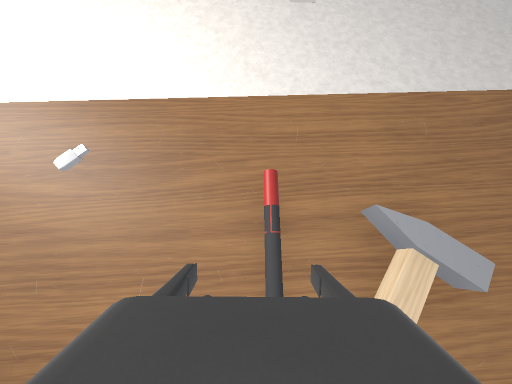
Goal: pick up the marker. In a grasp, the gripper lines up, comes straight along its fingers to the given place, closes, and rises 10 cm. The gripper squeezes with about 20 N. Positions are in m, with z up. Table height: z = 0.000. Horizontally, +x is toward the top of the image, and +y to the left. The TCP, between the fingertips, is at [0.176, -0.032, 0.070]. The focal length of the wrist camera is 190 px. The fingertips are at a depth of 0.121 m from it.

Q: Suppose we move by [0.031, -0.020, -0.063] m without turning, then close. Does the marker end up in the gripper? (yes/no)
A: yes

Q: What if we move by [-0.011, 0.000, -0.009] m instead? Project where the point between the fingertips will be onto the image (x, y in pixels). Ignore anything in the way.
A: [254, 290]

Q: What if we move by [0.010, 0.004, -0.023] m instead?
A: [248, 255]
